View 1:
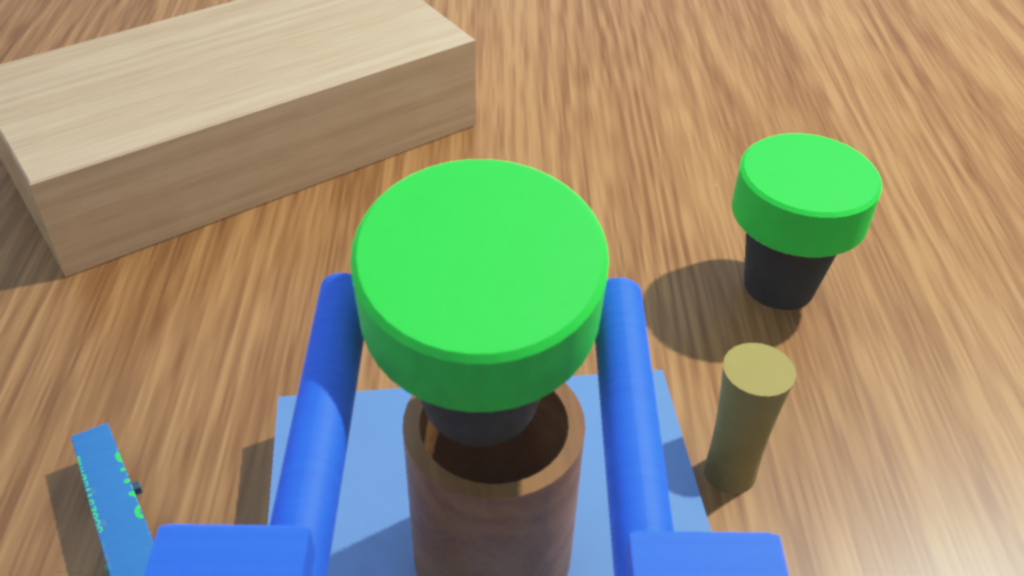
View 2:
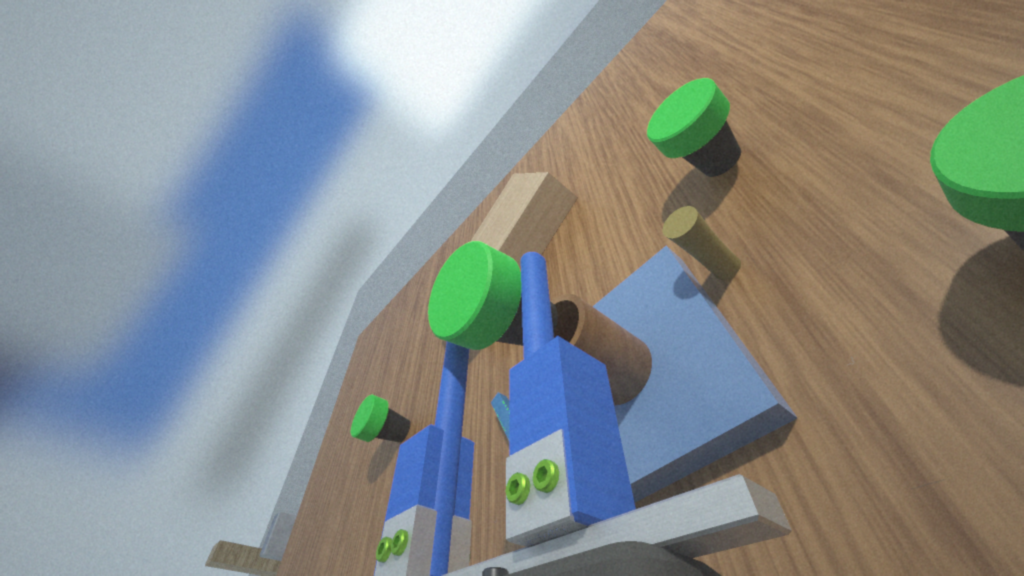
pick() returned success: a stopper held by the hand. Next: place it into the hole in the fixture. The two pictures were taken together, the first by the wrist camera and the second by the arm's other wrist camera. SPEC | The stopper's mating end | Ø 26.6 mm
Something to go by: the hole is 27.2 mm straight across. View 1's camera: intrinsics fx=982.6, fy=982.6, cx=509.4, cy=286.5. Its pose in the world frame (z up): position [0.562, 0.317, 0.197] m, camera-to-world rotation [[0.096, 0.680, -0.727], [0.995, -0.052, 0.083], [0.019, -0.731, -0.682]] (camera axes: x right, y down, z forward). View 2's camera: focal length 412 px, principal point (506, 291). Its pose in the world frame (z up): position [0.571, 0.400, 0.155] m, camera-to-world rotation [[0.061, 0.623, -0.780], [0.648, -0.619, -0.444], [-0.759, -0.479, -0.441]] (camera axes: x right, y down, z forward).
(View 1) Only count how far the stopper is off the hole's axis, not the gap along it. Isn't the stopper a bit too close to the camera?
No
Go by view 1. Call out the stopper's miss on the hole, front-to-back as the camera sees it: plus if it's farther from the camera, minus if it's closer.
+1.2 mm
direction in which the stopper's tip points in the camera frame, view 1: [-0.02, 0.58, 0.81]
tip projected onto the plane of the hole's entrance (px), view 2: (549, 330)
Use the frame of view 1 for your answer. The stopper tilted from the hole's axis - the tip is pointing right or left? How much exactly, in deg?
0.1° left
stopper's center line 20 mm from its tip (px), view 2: (502, 307)
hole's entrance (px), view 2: (554, 329)
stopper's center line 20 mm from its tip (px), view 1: (480, 333)
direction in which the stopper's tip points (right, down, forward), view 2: [0.74, 0.34, 0.58]
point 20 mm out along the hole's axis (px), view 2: (518, 306)
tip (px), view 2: (538, 323)
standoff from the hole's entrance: 6.3 mm
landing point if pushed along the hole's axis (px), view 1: (480, 416)
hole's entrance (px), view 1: (494, 422)
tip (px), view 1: (480, 394)
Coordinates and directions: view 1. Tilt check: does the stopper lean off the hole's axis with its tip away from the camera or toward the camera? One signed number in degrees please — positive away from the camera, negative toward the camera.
11.2
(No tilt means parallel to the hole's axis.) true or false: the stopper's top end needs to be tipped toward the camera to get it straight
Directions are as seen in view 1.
false
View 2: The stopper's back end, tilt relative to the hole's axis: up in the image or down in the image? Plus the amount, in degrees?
6.4° down
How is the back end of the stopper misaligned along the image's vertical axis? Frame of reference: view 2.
Tilted down
